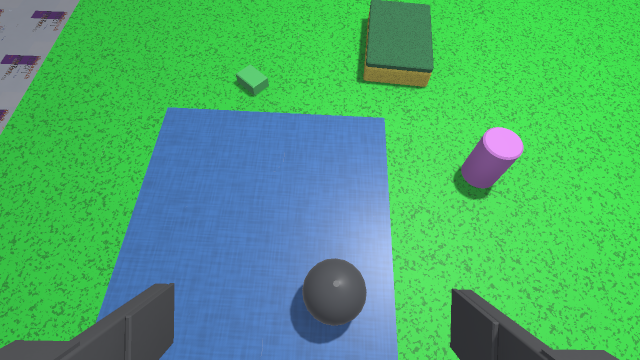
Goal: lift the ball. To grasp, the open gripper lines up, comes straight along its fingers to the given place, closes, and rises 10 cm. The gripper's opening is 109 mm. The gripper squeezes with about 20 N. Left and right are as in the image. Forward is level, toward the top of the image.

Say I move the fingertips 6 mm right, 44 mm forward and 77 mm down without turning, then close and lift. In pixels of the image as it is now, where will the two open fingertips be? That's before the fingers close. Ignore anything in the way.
[238, 260] and [407, 263]

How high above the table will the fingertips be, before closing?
37 mm

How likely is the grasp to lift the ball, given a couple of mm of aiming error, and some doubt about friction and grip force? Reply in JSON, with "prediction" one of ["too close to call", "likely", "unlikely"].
{"prediction": "too close to call"}
